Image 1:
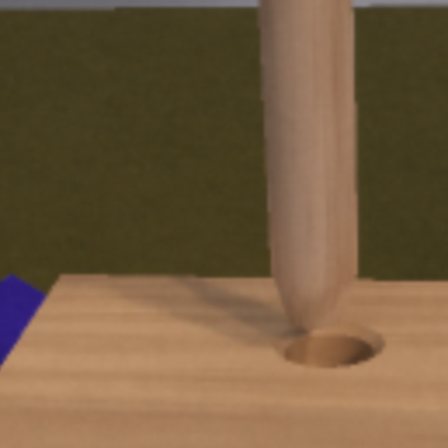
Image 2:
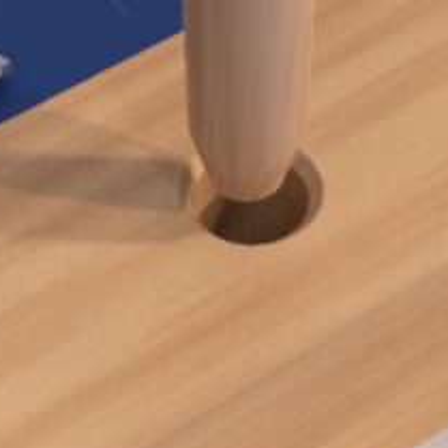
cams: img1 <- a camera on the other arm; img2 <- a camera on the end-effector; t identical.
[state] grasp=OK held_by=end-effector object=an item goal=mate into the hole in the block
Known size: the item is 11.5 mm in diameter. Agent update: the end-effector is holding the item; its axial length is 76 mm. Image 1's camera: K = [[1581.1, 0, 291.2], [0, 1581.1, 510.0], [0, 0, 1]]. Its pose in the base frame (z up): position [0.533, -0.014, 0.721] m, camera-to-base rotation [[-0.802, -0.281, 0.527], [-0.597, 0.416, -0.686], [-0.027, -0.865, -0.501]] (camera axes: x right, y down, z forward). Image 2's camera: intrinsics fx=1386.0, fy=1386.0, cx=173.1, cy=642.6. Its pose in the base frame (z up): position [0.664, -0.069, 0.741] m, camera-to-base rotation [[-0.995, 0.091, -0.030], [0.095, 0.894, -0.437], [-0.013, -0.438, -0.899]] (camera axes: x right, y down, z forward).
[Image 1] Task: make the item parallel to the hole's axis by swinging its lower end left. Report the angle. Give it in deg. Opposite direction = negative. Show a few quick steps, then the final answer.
Lower end at (316,318)
30 mm back along its center line: (308,93)
If it were straight, that would be at (311,94)
The difference has a component of 2.9 px left
At about 8.05 px/mm, that's 2.9 / 8.05 = 0.4 mm
Its upper end leans asin(0.4 / 30) = 1° that way, so its lower end points right
So: +1
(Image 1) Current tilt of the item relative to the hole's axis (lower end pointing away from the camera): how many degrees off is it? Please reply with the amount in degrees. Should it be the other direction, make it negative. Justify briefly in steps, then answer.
Lower end at (316,318)
30 mm back along its center line: (308,93)
If it were straight, that would be at (311,94)
The difference has a component of 1.7 px away from the camera
At about 2.2 px/mm, that's 1.7 / 2.2 = 0.8 mm
Its upper end leans asin(0.8 / 30) = 2° that way, so its lower end points towards the camera
So: -2
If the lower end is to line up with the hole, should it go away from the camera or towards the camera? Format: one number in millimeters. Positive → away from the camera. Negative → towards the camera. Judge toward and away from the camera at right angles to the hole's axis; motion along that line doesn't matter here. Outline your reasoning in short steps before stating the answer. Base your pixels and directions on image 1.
Image 1: lower end at (316,318), hole at (328,343)
Image 2: lower end at (246,173), hole at (250,189)
Let g be the gap along the axis, d the offset away from image 1's camera, and s the offset to the right in image 1
s ≈ -1.6 mm
In image 1 it looks 3.4 mm out along the axis: 0.91 g + 0.41 d = 3.4
In image 2 it looks -0.5 mm across the axis (right is positive): -0.71 d + 0.71 s = -0.5
Solving: g = 4.1 mm, d = -0.9 mm
So: +0.9
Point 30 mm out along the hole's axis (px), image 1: (325,125)
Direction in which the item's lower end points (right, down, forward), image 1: [0.04, 0.88, 0.48]
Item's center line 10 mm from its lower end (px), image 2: (247,93)
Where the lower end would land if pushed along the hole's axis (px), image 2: (245,202)
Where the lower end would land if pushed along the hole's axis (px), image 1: (316,346)
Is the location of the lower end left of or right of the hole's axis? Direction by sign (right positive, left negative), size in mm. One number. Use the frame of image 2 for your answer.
-0.5
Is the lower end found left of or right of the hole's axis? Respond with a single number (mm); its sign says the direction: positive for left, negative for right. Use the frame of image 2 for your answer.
+0.5
